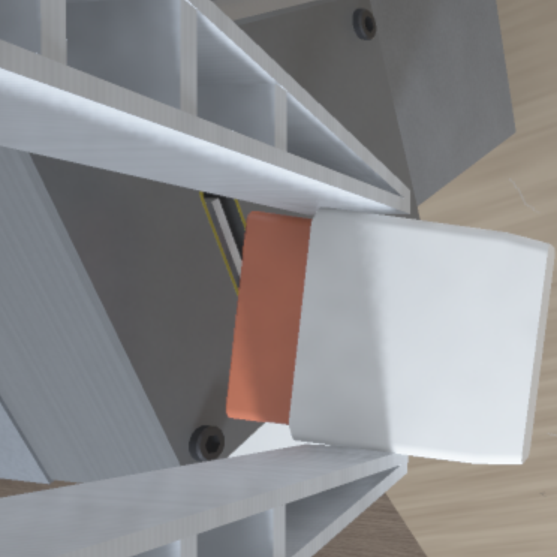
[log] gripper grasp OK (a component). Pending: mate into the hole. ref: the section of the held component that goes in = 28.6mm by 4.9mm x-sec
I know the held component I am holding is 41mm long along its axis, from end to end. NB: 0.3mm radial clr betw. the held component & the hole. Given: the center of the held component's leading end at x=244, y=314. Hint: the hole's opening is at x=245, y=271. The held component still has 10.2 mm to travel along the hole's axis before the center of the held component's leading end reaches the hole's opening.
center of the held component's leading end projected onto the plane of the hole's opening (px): x=181, y=310
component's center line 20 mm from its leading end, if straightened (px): x=375, y=323
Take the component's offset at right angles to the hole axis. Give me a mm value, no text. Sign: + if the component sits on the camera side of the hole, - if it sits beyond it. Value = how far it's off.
12.1
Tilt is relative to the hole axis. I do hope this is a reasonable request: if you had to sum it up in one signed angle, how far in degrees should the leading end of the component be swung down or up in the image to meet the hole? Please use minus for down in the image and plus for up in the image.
-4°
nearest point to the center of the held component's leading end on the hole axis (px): x=303, y=274
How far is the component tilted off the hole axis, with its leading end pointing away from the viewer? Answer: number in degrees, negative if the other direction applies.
-14
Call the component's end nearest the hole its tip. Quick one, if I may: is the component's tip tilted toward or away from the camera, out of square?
Toward
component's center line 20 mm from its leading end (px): x=389, y=334
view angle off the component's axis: 64°
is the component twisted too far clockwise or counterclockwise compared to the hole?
clockwise
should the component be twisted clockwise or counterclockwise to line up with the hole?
counterclockwise
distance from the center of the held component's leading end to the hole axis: 13.7 mm
